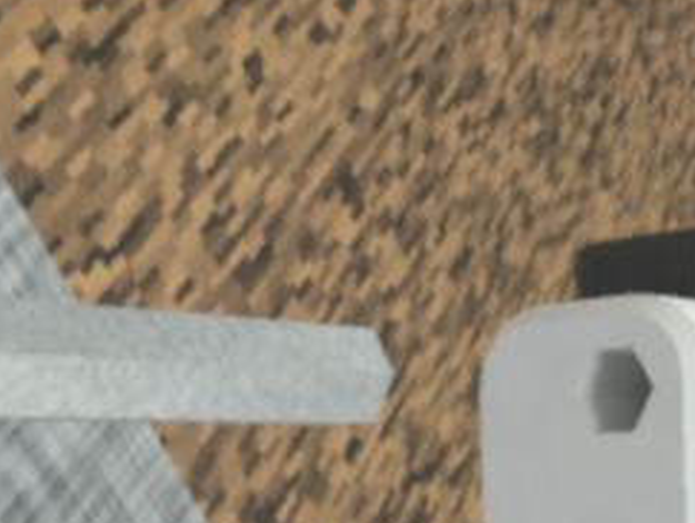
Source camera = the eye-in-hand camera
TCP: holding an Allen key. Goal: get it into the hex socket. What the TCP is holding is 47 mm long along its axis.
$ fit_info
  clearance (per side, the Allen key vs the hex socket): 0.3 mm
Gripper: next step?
It's lined up and straight, so push it straight in.
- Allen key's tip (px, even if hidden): (358, 377)
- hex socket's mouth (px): (613, 390)
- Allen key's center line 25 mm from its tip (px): (11, 360)
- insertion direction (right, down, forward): [0.65, -0.03, 0.76]
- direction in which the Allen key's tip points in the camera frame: [0.65, -0.03, 0.76]
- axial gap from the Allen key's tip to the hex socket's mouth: 27.4 mm
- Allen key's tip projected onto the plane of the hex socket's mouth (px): (613, 390)
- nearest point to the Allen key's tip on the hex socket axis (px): (358, 377)
